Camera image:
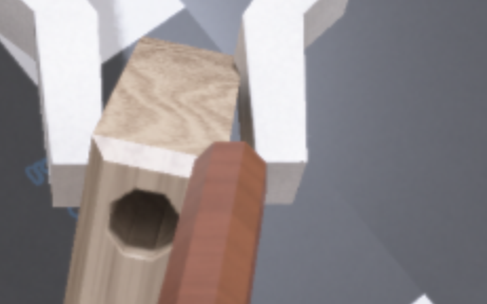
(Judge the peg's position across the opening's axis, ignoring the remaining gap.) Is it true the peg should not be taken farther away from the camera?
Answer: No
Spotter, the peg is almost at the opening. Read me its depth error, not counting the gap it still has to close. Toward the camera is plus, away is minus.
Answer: +11.9 mm
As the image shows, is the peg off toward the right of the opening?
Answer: Yes
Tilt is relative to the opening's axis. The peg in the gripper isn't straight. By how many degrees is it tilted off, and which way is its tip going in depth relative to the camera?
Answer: 8°, tip toward the camera
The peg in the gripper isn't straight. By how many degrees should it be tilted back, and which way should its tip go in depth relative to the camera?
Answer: 8°, tip away from the camera
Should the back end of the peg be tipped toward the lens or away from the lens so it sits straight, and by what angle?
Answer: Toward the lens, 8°
